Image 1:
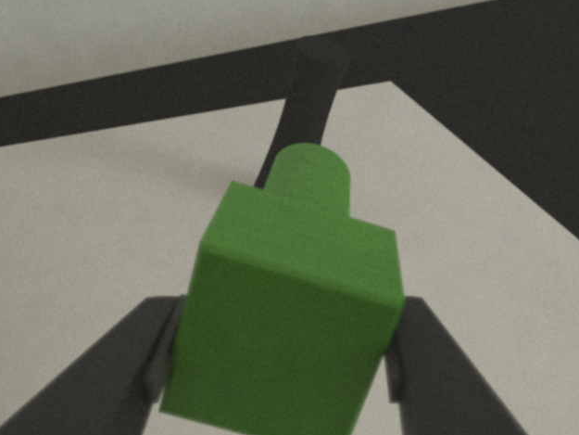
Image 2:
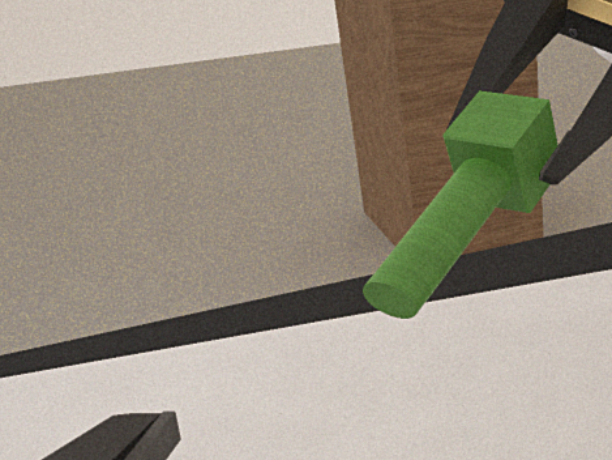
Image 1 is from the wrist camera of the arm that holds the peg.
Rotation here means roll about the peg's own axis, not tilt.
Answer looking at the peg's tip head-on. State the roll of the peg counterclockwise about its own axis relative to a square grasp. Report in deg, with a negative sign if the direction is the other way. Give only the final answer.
17
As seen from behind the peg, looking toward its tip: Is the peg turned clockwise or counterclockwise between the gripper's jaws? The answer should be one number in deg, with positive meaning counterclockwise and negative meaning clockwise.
-17
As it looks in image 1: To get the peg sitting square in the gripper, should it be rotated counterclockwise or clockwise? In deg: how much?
counterclockwise, 17°
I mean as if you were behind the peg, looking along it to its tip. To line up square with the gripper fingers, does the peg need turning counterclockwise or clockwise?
counterclockwise
